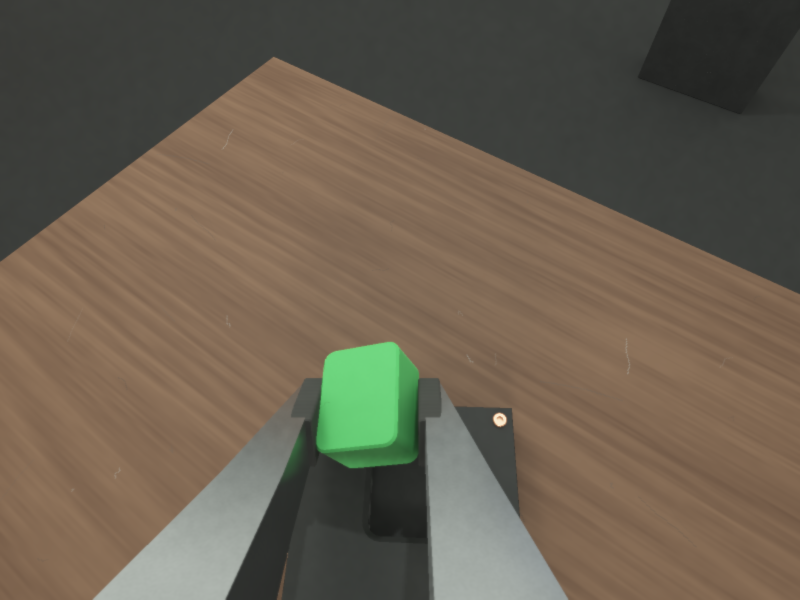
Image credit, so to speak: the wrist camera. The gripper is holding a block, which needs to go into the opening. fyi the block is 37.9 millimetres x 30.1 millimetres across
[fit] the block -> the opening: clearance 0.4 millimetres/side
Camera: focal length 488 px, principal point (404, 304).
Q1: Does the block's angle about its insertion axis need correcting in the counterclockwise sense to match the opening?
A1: No.
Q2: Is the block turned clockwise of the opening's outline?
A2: No.
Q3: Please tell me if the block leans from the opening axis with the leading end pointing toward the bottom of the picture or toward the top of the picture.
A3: down
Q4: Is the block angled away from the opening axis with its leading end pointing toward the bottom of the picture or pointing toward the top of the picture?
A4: down
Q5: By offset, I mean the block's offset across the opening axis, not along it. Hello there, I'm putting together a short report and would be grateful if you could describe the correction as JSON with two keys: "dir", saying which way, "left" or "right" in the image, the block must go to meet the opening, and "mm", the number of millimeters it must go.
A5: {"dir": "right", "mm": 10.4}
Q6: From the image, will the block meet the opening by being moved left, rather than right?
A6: No
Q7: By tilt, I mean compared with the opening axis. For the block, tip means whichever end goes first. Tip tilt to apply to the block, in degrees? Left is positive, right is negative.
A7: +20°
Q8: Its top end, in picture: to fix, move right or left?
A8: right
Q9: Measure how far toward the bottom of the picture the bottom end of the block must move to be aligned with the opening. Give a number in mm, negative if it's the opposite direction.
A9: +21.3
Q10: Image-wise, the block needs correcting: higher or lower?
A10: Lower
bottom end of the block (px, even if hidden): (382, 415)
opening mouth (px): (410, 481)
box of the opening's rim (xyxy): [366, 429, 451, 538]
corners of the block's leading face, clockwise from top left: (352, 376), (417, 366), (417, 460), (345, 467)
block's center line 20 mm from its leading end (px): (359, 396)
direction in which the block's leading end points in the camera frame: [0.36, 0.51, 0.78]
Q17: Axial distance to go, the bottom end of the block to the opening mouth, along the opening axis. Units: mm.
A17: Hard to tell when looking along the axis: probably 8 to 29 mm. A look from the side would help.
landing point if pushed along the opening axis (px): (384, 426)
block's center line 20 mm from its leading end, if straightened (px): (379, 397)
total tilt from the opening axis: 20°
